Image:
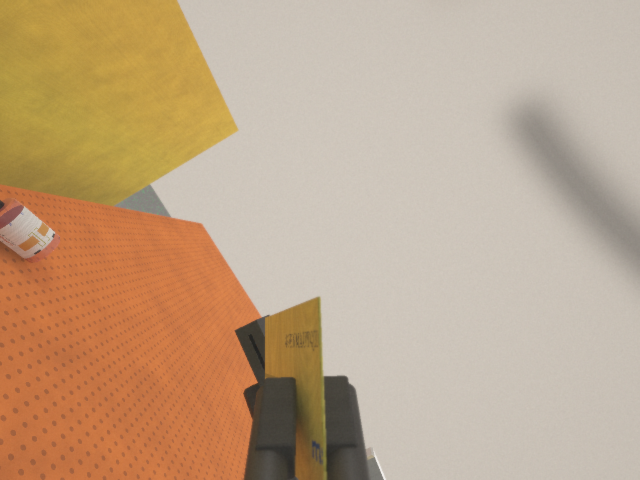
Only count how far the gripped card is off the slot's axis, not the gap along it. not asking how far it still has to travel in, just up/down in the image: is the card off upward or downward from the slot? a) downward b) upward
b

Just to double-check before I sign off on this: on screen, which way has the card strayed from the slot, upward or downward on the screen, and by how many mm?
Upward, 6 mm

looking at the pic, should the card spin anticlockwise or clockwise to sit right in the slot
anticlockwise

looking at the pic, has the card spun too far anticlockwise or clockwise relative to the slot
clockwise

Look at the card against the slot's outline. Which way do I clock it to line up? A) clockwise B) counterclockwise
B

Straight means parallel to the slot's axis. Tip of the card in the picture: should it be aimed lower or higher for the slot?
higher

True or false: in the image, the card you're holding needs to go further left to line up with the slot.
False

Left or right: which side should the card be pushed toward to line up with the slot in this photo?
right

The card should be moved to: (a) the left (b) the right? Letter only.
b

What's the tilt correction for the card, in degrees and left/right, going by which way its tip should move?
19° right

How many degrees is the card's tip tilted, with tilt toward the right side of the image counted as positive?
-19°

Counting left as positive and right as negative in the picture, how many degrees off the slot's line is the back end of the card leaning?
-19°
